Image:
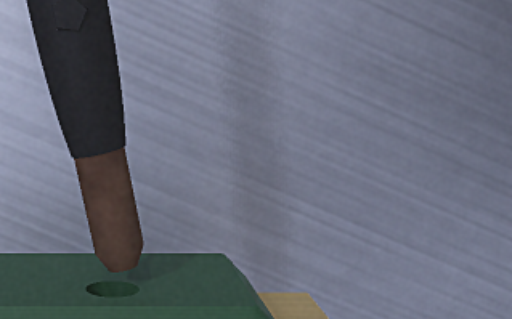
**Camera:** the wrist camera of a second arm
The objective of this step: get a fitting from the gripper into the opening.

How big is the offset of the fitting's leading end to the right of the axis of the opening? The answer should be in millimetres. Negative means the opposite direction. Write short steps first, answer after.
Leading end at [123, 267], opening at [112, 288]
Gap along the axis ≈ 2.1 mm
Pushed straight in, it lands at [122, 287]
Its miss has a component of 10.3 px to the right
Scale that way ≈ 10.21 px/mm
Offset = 10.3 / 10.21 = 1.0 mm
Answer: +1.0

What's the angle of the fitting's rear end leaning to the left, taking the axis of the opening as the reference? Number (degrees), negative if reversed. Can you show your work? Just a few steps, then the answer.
Leading end at [123, 267]
20 mm back along its center line: [78, 53]
If it were straight, that would be at [127, 47]
The difference has a component of 49.5 px to the left
At about 11.37 px/mm, that's 49.5 / 11.37 = 4.4 mm
Its rear end leans asin(4.4 / 20) = 13° that way, so its leading end points to the right
Answer: +13

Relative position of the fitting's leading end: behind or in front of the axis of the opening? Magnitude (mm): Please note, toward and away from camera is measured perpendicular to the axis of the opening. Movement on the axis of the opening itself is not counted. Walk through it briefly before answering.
Leading end at [123, 267], opening at [112, 288]
Gap along the axis ≈ 2.1 mm
Pushed straight in, it lands at [122, 287]
Its miss has a component of 1.4 px away from the viewer
Scale that way ≈ 3.11 px/mm
Offset = 1.4 / 3.11 = 0.5 mm
Answer: Behind, 0.5 mm

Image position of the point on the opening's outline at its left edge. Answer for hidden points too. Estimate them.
[85, 288]

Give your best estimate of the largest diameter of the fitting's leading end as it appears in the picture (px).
30 px

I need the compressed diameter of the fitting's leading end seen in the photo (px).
8 px

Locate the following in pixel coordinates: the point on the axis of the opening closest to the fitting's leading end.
[112, 268]
